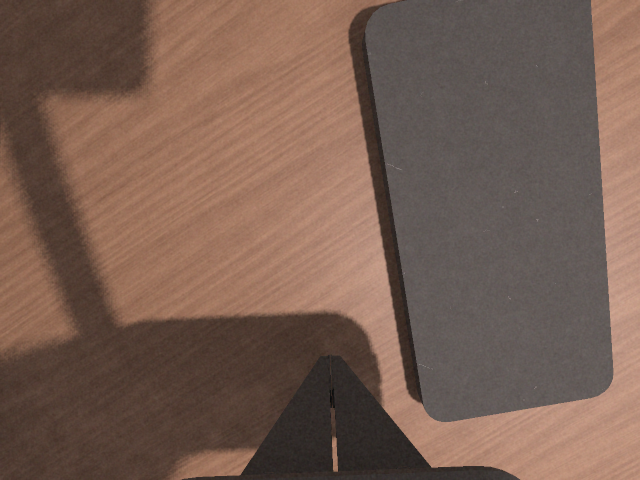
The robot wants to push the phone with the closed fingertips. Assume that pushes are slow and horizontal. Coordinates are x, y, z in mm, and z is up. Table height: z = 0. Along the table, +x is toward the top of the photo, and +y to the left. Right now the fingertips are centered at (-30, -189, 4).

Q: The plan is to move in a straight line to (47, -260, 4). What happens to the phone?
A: It slides along with almost no turn.

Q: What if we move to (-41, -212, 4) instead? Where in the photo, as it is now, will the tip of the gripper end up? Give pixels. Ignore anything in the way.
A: (387, 387)
